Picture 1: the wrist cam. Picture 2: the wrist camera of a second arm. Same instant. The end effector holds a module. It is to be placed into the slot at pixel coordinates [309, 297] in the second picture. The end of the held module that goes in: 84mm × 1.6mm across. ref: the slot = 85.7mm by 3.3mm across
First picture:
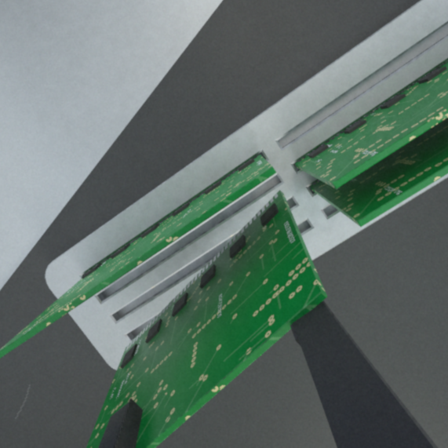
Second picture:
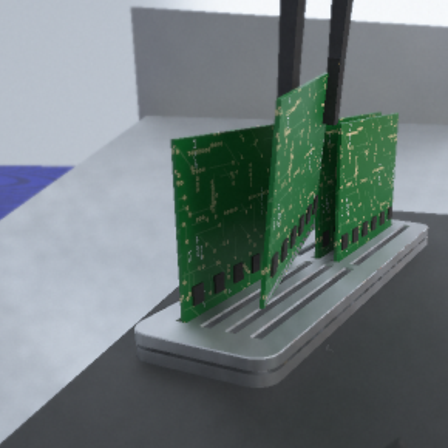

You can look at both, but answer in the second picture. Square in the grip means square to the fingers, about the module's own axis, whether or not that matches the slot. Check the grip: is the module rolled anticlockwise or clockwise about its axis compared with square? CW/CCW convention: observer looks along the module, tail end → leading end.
anticlockwise

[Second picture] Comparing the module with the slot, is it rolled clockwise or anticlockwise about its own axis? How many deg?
anticlockwise, 14 degrees

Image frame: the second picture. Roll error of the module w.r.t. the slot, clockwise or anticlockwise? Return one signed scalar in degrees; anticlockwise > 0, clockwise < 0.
14

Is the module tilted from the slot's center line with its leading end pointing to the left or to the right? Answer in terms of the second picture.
left

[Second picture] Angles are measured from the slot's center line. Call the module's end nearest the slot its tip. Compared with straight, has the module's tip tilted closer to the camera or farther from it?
Farther from the camera.

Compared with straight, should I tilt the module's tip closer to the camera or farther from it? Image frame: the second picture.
Closer to the camera.

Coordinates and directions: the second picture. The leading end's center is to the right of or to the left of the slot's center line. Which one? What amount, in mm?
left, 7.9 mm

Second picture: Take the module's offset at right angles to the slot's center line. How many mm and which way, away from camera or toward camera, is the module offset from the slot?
4.0 mm away from the camera.

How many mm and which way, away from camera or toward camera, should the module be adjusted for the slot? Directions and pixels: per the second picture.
4.0 mm toward the camera.
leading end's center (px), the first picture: [198, 276]
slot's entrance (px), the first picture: [214, 283]
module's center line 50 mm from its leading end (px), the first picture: [182, 367]
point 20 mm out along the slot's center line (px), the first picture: [210, 303]
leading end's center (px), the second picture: [290, 262]
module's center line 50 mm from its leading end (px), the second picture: [303, 137]
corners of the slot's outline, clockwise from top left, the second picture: [252, 336], [345, 267], [352, 269], [261, 337]
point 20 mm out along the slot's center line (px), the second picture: [310, 249]
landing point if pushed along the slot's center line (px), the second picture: [290, 293]
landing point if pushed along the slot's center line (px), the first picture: [201, 265]
